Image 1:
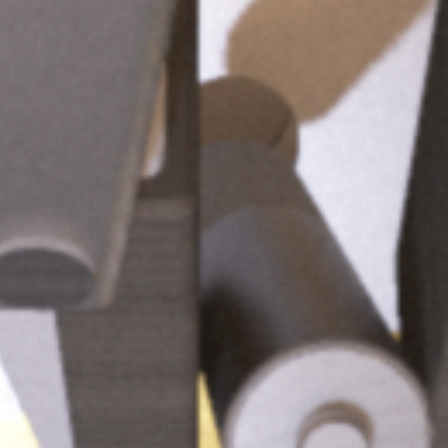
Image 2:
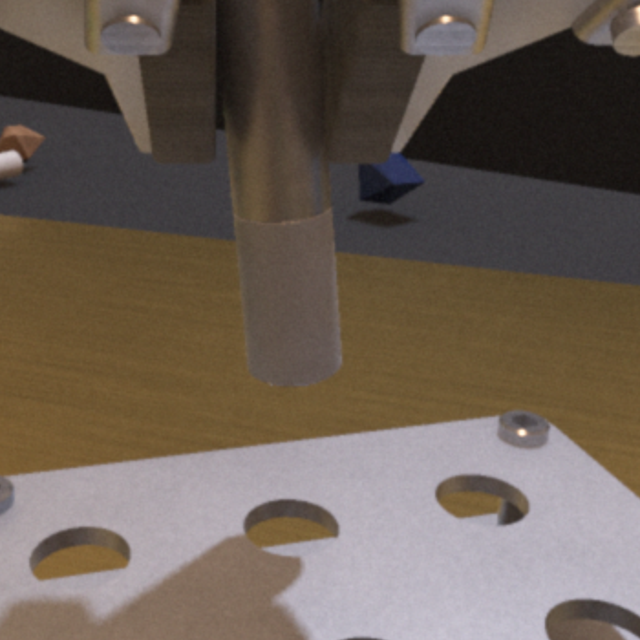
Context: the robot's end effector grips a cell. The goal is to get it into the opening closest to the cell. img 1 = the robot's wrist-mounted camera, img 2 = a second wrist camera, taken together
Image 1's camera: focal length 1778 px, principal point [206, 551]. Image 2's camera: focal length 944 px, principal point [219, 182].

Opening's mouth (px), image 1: [231, 145]
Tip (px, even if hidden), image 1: [234, 211]
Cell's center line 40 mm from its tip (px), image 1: [318, 413]
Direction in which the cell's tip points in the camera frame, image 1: [-0.09, -0.43, 0.90]
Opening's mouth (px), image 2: [291, 526]
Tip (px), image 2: [294, 366]
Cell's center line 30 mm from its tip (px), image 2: [273, 101]
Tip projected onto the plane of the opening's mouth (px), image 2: [291, 525]
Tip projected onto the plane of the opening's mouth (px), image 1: [231, 146]
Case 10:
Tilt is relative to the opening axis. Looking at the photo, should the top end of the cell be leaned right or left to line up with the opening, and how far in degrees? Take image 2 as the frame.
Right, 5°
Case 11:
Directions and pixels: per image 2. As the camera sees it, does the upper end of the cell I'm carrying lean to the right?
No
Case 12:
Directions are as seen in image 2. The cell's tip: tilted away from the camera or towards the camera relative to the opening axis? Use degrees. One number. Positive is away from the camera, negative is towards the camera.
1
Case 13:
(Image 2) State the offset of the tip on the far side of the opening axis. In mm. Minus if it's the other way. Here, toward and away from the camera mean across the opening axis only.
0.1
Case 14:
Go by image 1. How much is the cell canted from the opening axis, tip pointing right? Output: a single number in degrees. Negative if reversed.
-5
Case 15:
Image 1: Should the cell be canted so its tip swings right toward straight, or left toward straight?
Right
